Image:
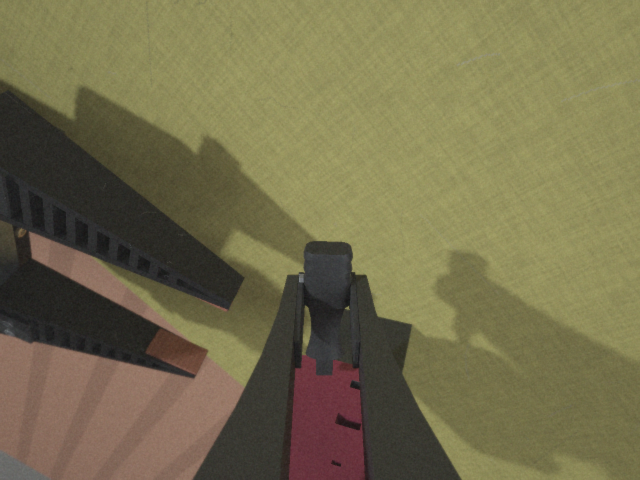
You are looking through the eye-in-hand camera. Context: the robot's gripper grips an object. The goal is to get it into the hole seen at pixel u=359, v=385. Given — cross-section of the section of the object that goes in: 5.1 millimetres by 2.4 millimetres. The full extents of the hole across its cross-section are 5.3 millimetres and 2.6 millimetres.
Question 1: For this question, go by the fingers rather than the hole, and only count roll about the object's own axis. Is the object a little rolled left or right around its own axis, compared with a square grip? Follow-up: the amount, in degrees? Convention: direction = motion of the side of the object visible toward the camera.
0°

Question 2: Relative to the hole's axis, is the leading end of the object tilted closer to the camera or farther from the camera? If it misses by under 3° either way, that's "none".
Closer

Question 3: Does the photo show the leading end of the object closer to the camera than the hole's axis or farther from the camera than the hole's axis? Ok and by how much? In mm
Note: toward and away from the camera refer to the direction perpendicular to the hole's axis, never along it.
0.8 mm farther

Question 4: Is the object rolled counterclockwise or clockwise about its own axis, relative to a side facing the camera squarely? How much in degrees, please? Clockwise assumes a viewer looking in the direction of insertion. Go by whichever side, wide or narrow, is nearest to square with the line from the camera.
1° counterclockwise

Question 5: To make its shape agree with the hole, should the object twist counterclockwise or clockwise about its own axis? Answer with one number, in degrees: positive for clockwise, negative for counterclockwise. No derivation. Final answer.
18

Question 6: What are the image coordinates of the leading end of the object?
[324, 372]

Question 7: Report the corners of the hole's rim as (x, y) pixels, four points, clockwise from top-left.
[352, 380], [368, 384], [366, 391], [349, 386]

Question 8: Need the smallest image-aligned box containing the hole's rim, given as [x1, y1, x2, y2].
[349, 380, 368, 391]

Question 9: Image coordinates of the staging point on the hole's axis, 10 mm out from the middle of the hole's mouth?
[360, 366]

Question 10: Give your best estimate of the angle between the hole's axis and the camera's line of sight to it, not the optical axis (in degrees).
34

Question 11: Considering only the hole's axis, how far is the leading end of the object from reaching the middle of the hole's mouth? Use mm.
4.7 mm

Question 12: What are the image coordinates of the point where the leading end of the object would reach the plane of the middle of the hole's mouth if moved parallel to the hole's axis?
[324, 381]

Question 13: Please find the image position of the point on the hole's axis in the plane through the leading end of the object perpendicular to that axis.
[359, 376]

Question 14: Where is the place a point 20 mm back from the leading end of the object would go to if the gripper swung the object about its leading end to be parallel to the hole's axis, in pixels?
[323, 329]
